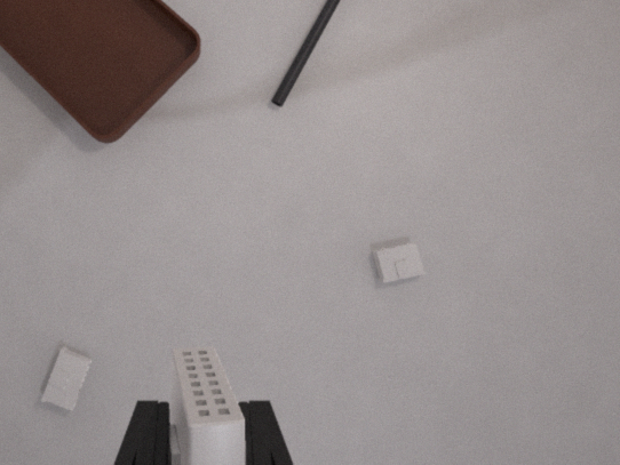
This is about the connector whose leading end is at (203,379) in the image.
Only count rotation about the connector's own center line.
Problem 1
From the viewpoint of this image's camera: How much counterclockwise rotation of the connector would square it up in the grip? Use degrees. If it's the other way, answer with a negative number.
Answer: -9
